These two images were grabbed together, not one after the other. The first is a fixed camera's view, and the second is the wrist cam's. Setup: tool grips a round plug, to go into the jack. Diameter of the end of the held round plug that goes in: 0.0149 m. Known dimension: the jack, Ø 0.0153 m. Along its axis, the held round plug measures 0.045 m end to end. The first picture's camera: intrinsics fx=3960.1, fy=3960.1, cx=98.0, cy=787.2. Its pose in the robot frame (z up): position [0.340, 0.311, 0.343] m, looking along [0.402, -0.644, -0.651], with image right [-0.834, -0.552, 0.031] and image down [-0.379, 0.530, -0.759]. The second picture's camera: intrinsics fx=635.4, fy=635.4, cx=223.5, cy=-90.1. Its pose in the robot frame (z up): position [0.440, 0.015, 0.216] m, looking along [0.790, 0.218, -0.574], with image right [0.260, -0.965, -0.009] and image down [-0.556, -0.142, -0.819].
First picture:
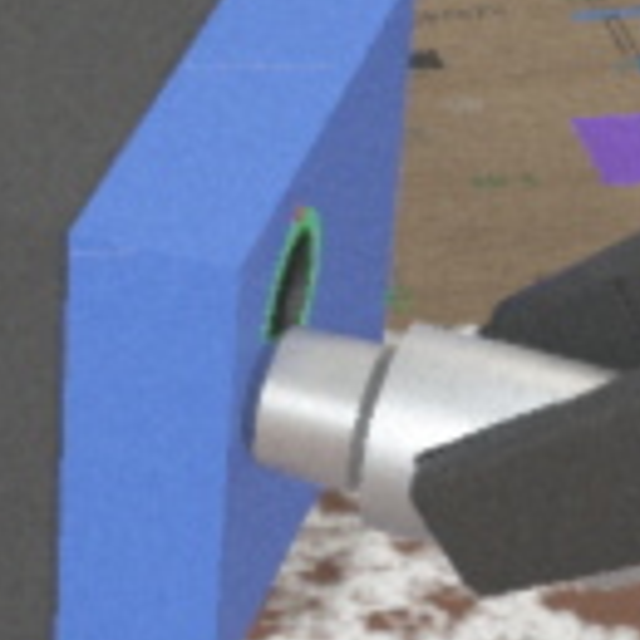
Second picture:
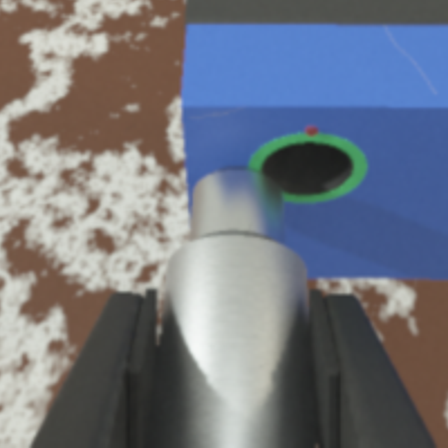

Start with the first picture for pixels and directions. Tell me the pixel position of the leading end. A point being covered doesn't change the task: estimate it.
x=258, y=391
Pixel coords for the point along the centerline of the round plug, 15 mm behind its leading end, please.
x=402, y=428
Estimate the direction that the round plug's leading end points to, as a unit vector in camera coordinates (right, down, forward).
[-0.93, -0.26, 0.24]
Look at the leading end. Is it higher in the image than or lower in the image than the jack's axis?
Lower
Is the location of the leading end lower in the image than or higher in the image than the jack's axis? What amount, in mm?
Lower, 9.3 mm
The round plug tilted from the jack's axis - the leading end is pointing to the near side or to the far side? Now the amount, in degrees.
Far side, 1 deg
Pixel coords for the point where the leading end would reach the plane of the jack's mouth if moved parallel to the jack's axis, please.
x=255, y=391
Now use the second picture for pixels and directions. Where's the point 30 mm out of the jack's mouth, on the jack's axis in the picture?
x=330, y=387
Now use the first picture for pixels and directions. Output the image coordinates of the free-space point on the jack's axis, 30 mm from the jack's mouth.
x=581, y=365
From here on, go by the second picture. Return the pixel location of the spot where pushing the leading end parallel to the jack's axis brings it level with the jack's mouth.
x=238, y=181
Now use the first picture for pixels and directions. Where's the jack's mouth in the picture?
x=290, y=302
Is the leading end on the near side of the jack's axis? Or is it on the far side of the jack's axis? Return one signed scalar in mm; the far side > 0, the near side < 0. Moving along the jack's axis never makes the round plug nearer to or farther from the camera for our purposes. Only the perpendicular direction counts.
-7.1
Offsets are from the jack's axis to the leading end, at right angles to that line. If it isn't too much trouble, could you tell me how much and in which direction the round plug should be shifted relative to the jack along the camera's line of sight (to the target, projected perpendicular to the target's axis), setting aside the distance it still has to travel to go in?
7.1 mm away from the camera
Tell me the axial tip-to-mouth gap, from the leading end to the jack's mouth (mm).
0.3 mm
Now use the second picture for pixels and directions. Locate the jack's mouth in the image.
x=307, y=169
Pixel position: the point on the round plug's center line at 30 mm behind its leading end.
x=233, y=400
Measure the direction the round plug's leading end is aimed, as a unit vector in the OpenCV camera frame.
[0.04, -0.58, 0.81]
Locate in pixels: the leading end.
x=238, y=183
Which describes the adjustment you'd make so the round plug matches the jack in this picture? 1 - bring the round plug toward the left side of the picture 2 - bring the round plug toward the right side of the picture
2
